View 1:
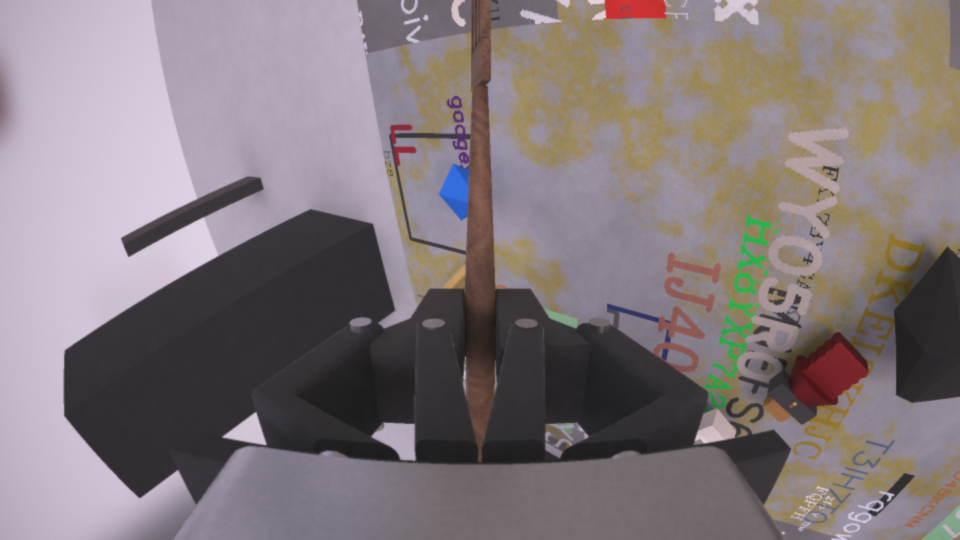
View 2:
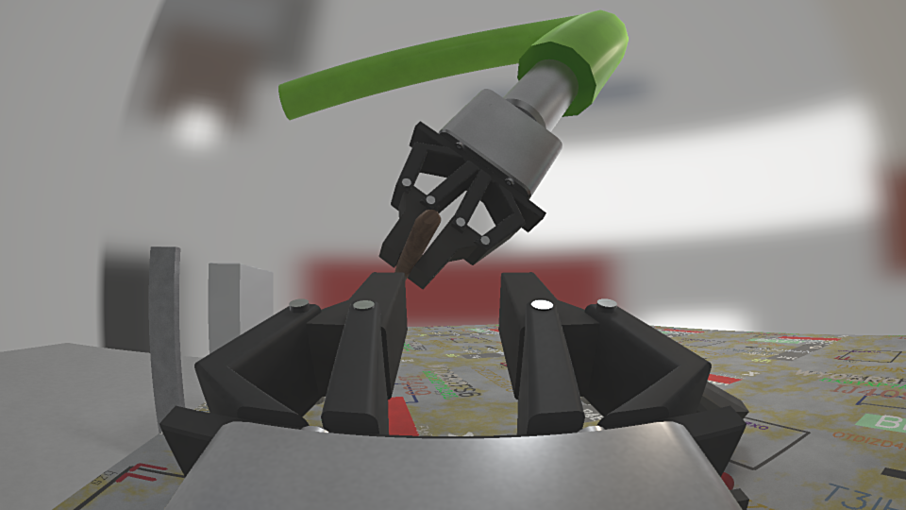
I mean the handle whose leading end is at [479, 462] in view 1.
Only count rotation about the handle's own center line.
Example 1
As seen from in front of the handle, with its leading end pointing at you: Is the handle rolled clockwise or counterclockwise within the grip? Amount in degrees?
9° clockwise

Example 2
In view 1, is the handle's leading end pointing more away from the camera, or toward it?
away
